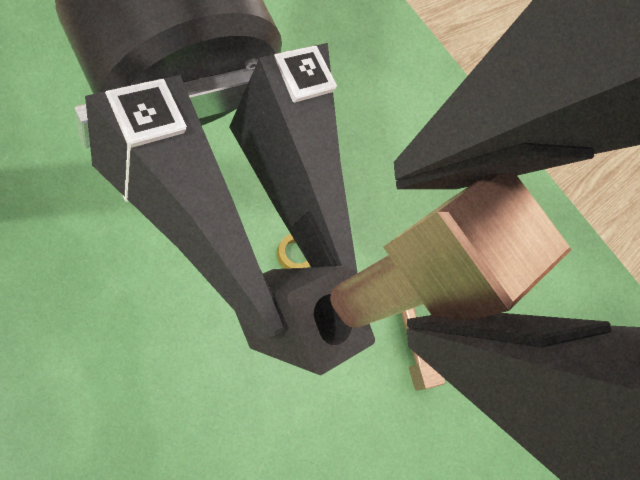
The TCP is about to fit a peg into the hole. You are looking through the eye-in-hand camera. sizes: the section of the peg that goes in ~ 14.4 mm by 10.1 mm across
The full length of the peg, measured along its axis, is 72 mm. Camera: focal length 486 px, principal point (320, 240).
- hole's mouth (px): (333, 319)
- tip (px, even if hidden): (349, 305)
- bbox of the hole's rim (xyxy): [313, 293, 351, 344]
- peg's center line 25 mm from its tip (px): (387, 287)
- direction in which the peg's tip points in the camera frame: [-0.34, 0.30, 0.89]
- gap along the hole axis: 7 mm
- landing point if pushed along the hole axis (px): (338, 304)
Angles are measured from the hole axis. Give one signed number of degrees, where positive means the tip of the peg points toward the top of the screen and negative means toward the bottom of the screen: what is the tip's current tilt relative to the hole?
-12.3
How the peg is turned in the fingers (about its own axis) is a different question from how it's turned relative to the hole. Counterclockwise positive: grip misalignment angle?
+27.9°
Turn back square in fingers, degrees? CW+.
+27.9°
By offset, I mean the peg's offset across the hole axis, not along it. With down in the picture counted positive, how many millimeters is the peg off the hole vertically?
-5 mm
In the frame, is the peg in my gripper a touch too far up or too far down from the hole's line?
up
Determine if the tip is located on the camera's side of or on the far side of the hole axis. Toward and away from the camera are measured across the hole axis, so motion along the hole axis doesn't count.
far side
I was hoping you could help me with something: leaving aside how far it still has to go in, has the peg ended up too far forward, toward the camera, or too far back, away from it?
back
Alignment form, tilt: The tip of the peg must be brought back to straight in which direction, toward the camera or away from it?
The tip must be brought back 8.8° toward the camera.
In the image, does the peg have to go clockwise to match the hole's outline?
Yes.
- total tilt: 15.1°
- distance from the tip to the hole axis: 5 mm
